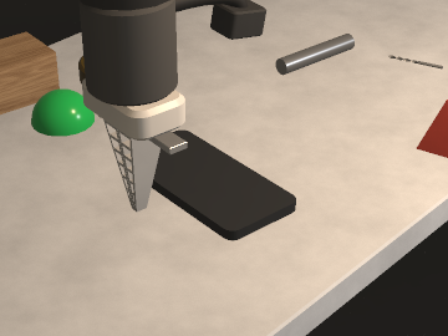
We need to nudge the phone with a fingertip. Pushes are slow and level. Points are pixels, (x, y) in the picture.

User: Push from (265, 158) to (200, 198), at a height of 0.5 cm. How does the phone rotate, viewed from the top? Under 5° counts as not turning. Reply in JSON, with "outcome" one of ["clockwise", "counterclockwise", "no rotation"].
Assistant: {"outcome": "clockwise"}

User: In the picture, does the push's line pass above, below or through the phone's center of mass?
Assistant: Below it

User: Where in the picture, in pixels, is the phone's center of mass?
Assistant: (205, 181)

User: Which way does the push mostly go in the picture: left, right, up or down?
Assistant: left
